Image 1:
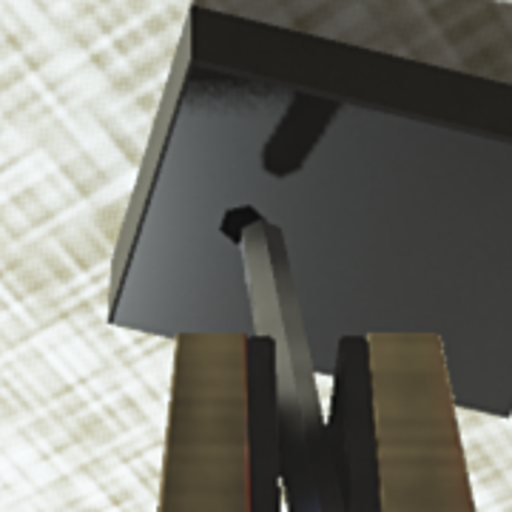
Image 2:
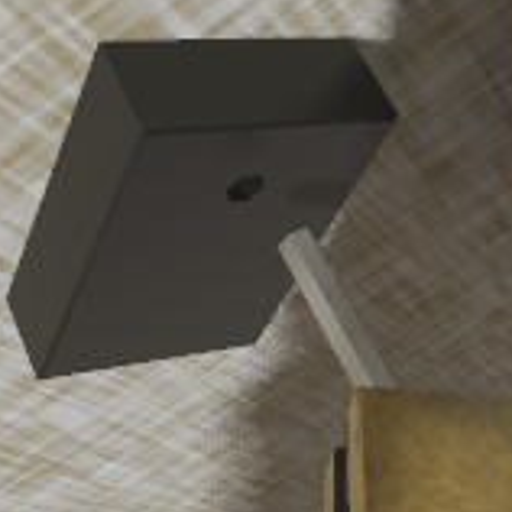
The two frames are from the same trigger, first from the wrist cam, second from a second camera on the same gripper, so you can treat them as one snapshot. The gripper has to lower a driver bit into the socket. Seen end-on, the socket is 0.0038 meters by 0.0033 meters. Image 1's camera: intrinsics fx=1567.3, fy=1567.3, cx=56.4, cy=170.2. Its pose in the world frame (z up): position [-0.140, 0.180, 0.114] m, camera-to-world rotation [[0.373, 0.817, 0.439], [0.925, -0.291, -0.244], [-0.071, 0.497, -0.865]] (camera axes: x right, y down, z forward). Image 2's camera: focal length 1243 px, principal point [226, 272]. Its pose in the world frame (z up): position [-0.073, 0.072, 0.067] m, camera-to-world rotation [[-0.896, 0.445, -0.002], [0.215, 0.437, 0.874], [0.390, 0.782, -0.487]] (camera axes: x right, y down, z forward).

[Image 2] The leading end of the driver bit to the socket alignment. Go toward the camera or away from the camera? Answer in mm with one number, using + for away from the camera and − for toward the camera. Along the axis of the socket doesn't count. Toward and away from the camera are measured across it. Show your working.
Image 2: tip at [294, 238], socket at [245, 188]
Image 1: tip at [260, 237], socket at [242, 224]
Let g be the gap along the axis, d the offset away from image 2's camera, and s the offset to the right in image 2
s ≈ 1.6 mm
In image 2 it looks 5.6 mm out along the axis: 0.85 g + 0.53 d = 5.6
In image 1 it looks 1.3 mm across the axis (right is positive): 0.94 d - 0.33 s = 1.3
Solving: g = 5.4 mm, d = 1.9 mm
=> -1.9

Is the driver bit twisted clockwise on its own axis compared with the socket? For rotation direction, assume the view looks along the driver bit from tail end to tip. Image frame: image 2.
No

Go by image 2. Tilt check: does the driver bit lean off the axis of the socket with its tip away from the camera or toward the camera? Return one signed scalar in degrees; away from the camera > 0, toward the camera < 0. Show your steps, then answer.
If it were straight, the driver bit would be seen about 61° from end-on
It's seen about 65° from end-on
Its tail end leans 65 - 61 = 4° away from the camera, so its tip points toward the camera
=> -4
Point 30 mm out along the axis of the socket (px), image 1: [258, 484]
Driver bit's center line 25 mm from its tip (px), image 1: [302, 448]
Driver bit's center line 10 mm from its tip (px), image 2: [348, 336]
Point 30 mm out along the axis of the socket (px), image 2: [407, 494]
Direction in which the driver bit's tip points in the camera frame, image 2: [-0.42, -0.80, 0.43]
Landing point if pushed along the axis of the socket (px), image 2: [268, 190]
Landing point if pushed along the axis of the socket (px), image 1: [258, 199]

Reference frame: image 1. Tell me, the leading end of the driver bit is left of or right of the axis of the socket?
Right

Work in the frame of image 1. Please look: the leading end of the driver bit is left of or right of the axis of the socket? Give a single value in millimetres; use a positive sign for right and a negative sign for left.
1.3
